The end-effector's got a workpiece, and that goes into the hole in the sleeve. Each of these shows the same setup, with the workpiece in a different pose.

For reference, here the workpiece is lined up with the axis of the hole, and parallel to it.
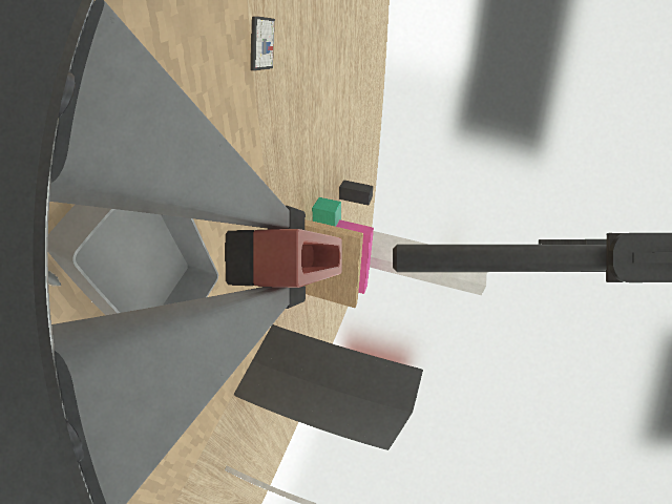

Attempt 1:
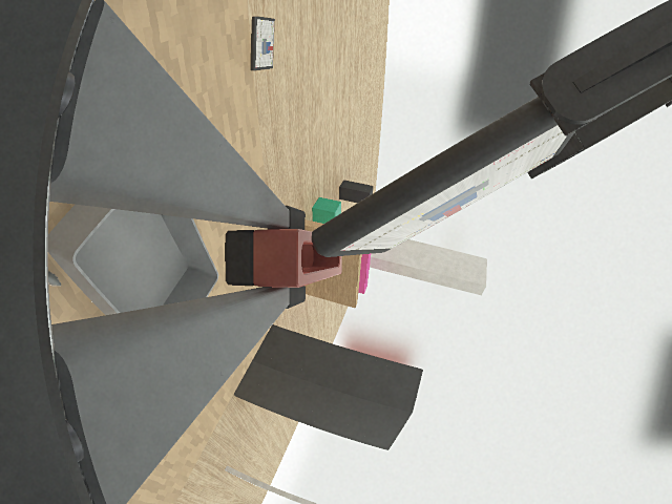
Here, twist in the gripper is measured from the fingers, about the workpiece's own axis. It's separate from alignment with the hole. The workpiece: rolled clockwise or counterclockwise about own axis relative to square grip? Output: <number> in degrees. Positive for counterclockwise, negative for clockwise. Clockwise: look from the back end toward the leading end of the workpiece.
-1.3
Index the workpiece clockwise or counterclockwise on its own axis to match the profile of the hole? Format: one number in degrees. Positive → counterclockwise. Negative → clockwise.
2.0
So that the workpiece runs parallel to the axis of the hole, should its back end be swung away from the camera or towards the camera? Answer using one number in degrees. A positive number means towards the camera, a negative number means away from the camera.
-14.0
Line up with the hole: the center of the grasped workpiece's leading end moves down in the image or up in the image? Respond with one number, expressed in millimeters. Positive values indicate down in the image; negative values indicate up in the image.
4.1
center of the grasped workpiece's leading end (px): (353, 245)
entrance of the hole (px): (325, 256)
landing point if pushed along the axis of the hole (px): (317, 245)

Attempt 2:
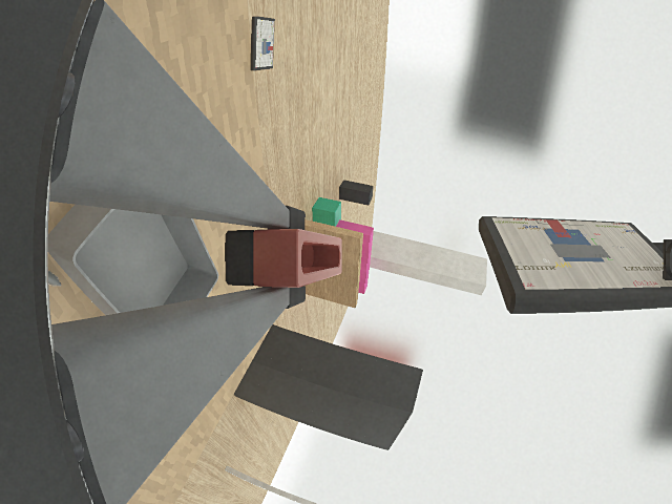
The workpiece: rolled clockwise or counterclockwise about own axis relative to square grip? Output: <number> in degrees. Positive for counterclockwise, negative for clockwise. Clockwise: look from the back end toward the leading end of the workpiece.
30.8
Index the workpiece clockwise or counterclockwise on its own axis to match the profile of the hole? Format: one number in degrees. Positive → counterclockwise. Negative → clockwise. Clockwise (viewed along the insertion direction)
-30.8
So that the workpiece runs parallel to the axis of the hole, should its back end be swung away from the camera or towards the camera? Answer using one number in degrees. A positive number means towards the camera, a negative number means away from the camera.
0.4
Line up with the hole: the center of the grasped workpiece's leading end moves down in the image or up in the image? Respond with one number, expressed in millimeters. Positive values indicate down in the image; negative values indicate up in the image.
0.0
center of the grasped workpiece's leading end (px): (492, 256)
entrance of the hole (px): (325, 256)
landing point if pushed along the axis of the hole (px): (325, 256)

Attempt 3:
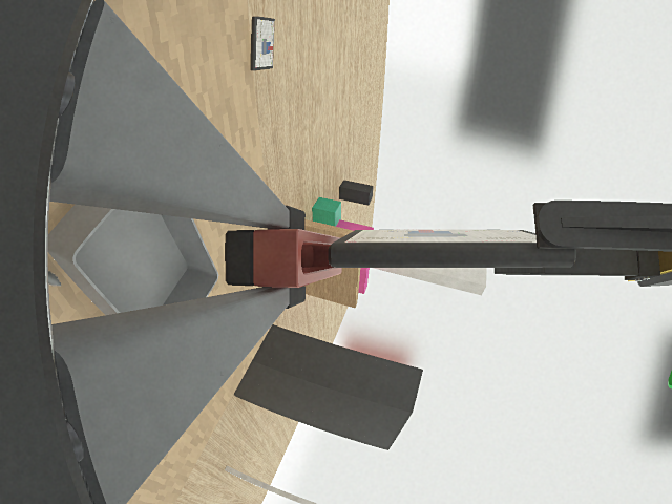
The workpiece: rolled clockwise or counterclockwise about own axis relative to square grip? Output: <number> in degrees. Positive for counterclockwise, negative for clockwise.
19.8
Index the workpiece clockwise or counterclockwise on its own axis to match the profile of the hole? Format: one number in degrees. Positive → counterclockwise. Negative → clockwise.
-8.2
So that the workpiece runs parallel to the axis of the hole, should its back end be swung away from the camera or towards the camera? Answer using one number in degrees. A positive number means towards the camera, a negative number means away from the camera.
0.0
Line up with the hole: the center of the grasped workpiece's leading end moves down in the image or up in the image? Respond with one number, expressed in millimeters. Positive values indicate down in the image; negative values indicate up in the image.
4.5
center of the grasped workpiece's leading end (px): (343, 245)
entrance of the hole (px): (325, 256)
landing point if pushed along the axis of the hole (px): (330, 245)

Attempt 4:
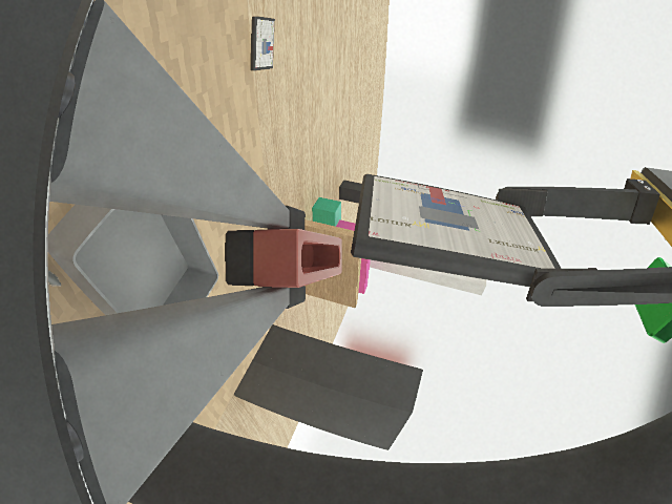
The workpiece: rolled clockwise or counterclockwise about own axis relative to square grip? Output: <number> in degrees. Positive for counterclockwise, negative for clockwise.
-2.1
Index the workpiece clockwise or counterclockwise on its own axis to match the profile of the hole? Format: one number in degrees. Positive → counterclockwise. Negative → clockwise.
-35.7
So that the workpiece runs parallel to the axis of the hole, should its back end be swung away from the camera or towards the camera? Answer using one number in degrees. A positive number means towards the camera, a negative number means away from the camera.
8.5
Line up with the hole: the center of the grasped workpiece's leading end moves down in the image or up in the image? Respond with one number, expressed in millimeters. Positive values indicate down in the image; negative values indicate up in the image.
18.7
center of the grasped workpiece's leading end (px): (358, 208)
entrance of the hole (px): (325, 256)
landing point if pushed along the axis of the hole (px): (330, 208)

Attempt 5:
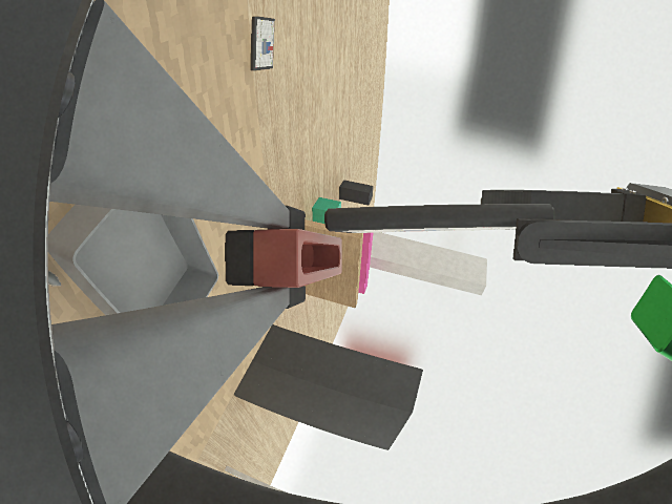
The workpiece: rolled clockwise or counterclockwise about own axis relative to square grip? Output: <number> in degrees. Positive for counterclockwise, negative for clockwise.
-17.3
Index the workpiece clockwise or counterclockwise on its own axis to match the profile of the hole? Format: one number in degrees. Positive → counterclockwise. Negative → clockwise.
-2.3
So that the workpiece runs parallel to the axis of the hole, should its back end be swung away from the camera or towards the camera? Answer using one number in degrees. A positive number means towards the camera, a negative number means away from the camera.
0.3
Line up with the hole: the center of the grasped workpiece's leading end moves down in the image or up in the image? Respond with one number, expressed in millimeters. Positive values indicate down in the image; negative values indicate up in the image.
13.5
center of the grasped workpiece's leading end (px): (339, 223)
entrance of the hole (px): (325, 256)
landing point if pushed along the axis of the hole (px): (335, 223)

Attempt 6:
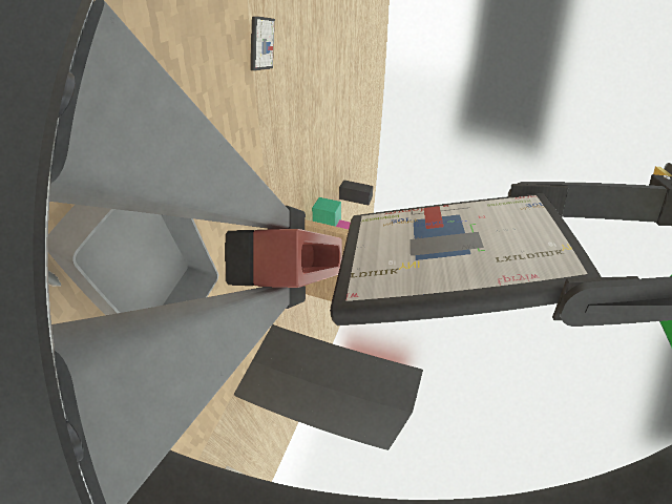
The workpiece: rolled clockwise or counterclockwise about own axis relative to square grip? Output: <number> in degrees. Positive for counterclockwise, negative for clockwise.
0.0
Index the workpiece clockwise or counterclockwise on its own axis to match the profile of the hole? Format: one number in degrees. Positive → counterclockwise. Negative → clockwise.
-35.5
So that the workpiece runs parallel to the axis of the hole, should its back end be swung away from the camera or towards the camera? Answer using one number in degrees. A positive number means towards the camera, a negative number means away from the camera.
-4.0
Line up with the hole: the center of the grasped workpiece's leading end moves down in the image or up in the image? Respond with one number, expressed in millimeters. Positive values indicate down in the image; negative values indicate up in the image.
-1.9
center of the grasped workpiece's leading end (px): (344, 262)
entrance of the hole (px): (325, 256)
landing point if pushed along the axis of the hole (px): (322, 262)

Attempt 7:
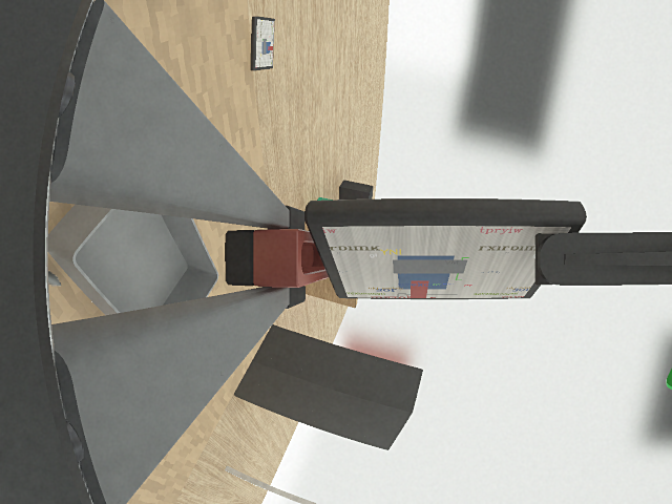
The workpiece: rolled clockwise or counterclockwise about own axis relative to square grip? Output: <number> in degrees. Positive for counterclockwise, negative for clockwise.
-30.6
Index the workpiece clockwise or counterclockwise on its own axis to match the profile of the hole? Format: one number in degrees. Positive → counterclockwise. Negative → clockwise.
30.6
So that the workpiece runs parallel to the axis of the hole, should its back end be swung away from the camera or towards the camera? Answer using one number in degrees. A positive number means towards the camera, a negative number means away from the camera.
0.0
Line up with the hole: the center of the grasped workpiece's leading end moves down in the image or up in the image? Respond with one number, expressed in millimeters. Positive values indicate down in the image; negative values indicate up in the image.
-0.5
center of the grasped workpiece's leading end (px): (324, 258)
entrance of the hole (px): (325, 256)
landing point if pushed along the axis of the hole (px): (320, 258)
